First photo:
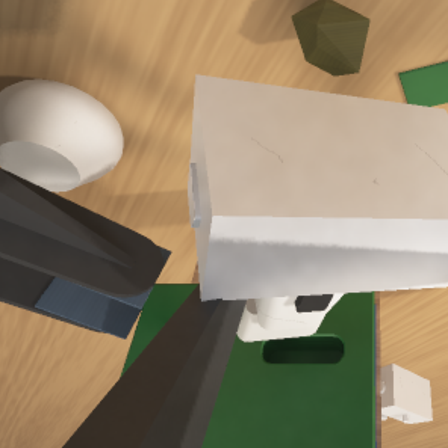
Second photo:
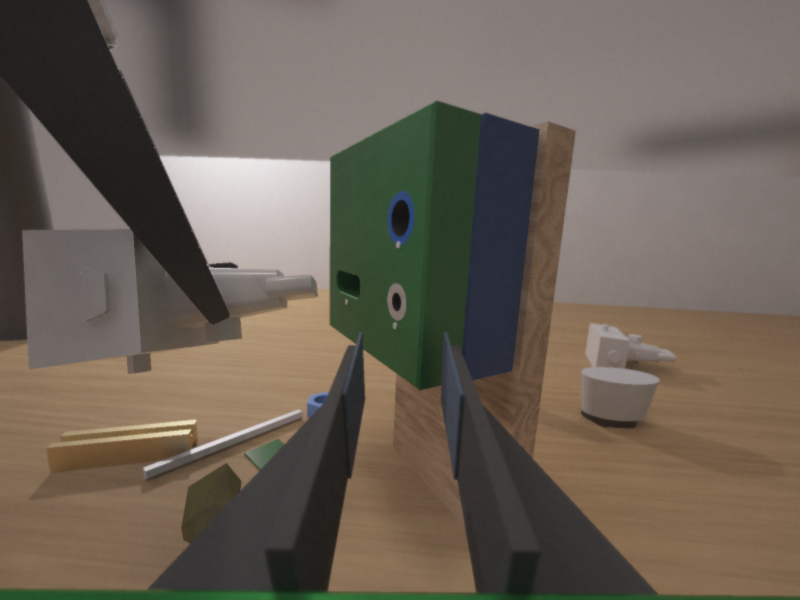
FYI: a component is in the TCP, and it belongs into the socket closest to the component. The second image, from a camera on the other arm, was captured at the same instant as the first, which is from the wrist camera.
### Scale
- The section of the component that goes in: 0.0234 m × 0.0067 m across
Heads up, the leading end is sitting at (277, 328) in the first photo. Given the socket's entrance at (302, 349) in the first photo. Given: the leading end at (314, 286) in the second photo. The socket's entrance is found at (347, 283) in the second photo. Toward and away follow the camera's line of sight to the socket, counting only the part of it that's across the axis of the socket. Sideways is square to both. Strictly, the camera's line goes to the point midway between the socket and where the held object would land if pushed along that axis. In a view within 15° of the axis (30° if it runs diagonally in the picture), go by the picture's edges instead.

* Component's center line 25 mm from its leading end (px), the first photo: (299, 278)
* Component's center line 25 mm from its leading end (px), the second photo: (243, 293)
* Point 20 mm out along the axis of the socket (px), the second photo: (297, 285)
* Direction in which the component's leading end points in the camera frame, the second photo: [0.98, -0.10, 0.16]
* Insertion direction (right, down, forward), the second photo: [0.86, -0.06, 0.51]
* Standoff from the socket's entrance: 15.2 mm
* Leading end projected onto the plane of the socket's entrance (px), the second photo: (352, 285)
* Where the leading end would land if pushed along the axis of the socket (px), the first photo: (284, 349)
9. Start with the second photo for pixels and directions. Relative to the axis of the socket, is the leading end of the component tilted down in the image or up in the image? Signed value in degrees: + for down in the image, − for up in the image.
-3.4
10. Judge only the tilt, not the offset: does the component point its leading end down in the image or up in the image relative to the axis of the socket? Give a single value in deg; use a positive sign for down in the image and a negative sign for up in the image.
-3.4
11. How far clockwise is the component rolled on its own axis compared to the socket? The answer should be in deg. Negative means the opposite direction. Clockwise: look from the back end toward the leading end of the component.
-16.7
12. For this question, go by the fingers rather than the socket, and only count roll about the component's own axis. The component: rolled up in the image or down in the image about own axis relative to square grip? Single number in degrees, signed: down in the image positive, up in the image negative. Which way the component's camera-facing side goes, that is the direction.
-18.0
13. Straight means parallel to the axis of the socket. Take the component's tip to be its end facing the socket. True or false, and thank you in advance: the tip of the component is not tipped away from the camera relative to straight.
True
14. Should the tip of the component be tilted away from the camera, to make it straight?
Yes
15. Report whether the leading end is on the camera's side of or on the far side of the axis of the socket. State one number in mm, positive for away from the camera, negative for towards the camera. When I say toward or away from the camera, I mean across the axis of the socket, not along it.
-5.7
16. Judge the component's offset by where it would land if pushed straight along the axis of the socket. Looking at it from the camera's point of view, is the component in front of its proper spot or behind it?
front
